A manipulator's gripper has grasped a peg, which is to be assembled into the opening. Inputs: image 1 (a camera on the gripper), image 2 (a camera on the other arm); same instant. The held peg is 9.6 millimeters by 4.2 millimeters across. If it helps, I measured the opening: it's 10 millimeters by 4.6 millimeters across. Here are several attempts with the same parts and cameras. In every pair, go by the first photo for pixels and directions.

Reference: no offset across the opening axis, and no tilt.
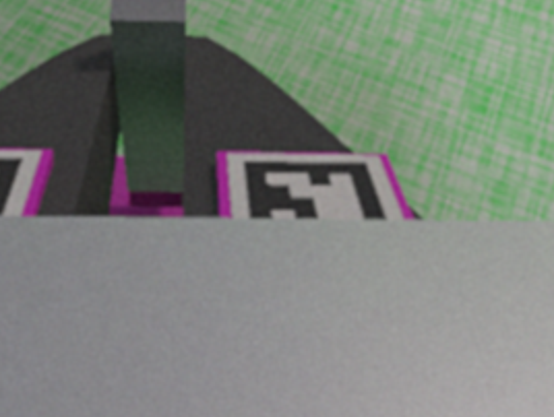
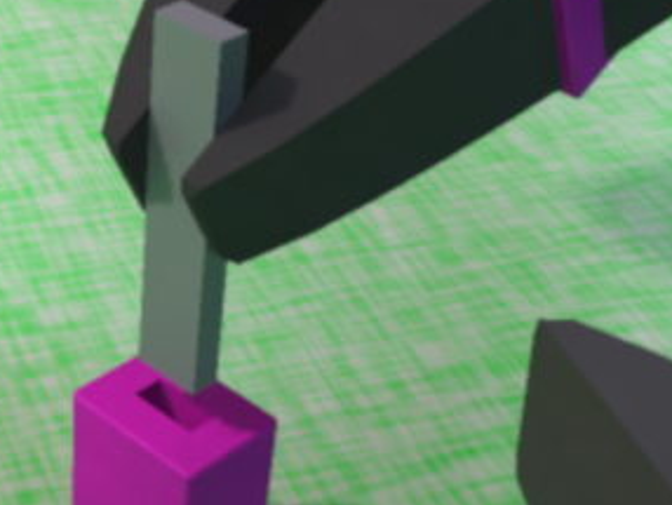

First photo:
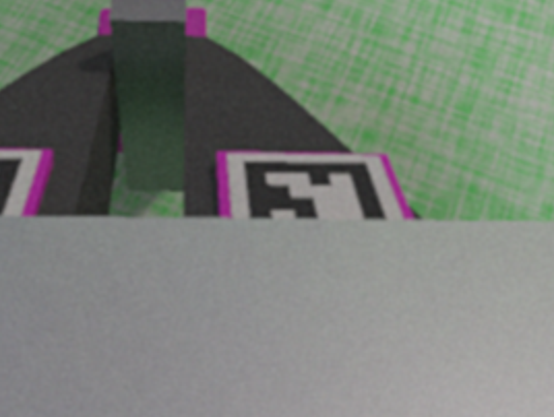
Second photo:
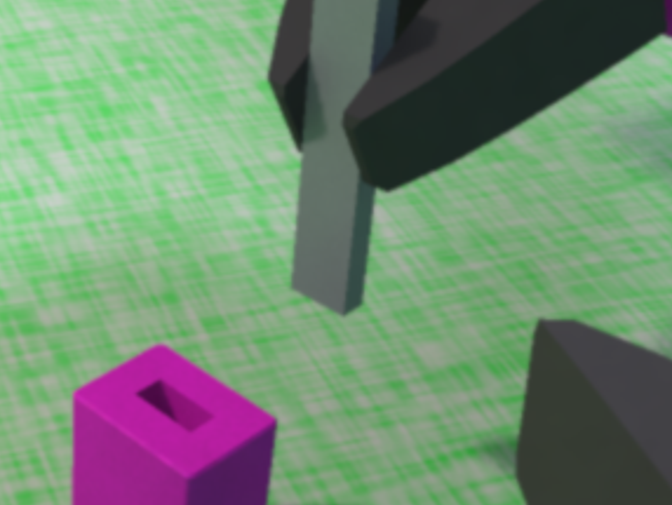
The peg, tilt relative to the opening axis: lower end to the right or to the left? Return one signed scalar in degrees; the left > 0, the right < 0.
3

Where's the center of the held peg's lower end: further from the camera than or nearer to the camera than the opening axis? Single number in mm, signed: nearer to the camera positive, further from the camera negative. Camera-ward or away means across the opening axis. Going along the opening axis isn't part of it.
32

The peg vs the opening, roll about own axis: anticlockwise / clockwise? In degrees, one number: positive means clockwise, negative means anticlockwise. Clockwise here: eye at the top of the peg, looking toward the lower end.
0

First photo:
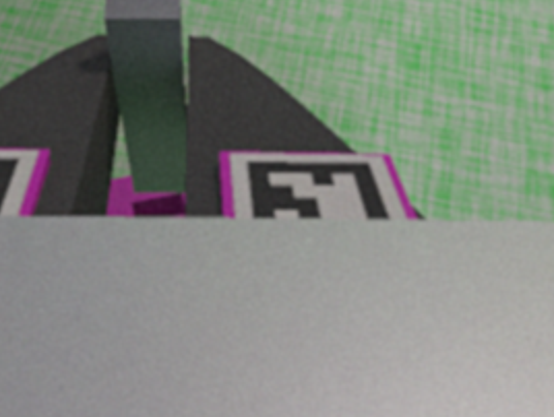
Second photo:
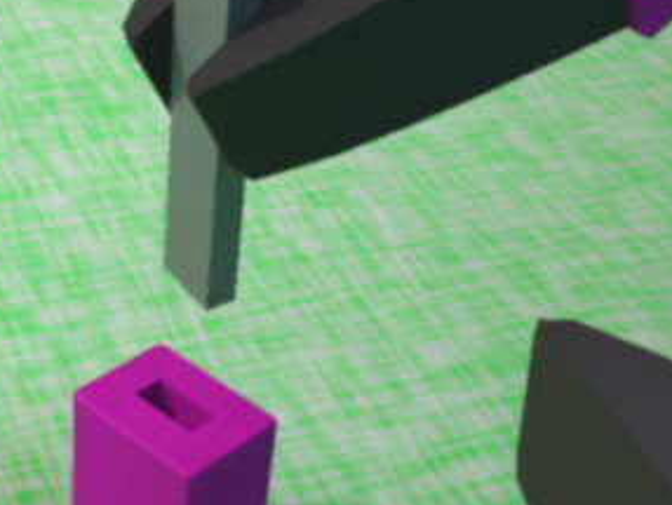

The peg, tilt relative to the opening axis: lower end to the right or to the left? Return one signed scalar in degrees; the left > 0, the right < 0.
-3

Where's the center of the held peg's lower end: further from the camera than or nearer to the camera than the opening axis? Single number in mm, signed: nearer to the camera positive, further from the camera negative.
3

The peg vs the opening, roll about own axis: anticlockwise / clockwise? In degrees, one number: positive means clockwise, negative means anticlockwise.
13
